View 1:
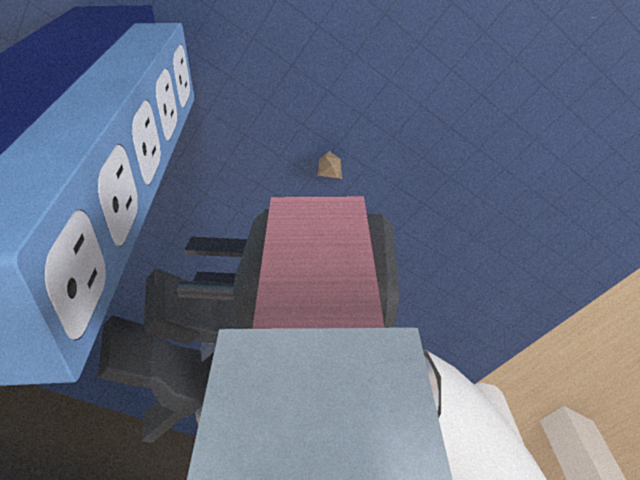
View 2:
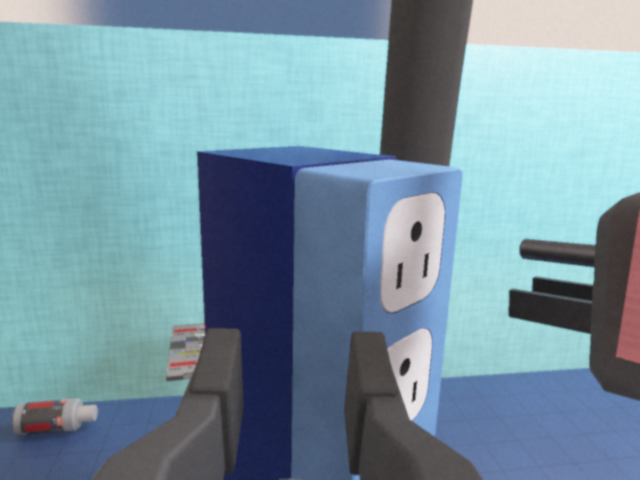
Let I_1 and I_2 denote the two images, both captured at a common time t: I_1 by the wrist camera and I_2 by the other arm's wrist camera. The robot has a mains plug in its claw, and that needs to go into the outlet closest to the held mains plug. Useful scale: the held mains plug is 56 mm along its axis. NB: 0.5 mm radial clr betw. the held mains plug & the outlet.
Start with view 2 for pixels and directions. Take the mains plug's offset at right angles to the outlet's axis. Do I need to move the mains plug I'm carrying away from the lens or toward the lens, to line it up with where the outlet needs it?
I need to move it away from the lens.
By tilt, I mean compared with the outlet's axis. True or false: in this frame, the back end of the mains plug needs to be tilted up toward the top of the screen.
False
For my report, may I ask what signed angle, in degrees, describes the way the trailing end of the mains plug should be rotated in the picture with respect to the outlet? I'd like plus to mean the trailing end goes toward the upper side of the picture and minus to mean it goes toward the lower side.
-6°
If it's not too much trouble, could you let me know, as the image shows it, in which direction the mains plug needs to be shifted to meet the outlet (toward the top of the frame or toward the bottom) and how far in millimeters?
Toward the bottom of the frame, 2 mm
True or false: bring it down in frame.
True
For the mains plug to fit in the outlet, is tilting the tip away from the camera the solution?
No
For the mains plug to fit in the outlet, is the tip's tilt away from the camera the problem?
Yes
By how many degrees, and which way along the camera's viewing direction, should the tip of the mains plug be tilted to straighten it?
3° toward the camera
